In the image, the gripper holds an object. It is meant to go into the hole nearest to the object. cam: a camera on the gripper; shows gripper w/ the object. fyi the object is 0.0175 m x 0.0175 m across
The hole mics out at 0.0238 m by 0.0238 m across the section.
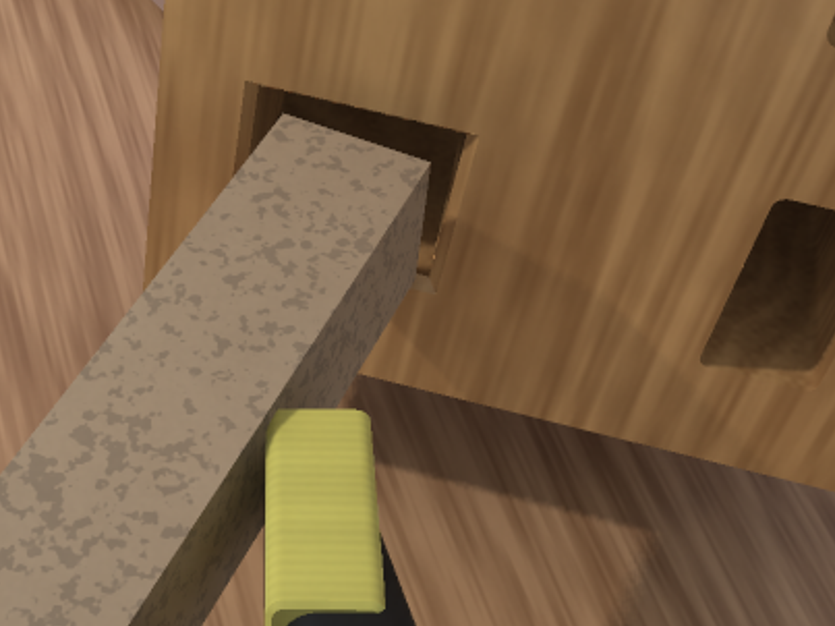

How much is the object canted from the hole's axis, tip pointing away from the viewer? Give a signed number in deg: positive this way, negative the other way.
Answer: 0

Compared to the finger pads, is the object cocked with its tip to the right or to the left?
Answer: right

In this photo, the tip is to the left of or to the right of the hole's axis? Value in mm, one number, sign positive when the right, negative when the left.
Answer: 0.8

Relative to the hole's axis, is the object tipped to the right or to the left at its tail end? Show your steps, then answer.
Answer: Tip at (351, 197)
50 mm back along its center line: (129, 516)
If it were straight, that would be at (247, 566)
The difference has a component of 127.1 px to the left
At about 10.86 px/mm, that's 127.1 / 10.86 = 11.7 mm
Its tail end leans asin(11.7 / 50) = 14° that way, so its tip points to the right
So: left

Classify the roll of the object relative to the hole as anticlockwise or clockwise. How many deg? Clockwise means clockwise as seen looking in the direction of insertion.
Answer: 5 degrees anticlockwise

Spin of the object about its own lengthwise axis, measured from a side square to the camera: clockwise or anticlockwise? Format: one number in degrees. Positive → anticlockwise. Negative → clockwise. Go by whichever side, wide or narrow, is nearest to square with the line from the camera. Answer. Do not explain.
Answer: 22

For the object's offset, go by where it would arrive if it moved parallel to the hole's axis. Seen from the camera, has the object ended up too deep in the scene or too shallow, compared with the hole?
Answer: Too shallow

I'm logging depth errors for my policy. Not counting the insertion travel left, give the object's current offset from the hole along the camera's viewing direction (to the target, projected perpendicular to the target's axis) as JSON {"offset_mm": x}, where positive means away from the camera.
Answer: {"offset_mm": -3.8}
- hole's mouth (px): (344, 192)
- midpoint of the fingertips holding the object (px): (105, 459)
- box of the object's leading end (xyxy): [278, 112, 431, 278]
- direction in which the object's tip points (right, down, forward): [0.45, -0.61, 0.65]
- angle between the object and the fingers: 28 degrees
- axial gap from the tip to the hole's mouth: 4.3 mm
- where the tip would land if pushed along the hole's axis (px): (358, 171)
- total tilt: 14 degrees
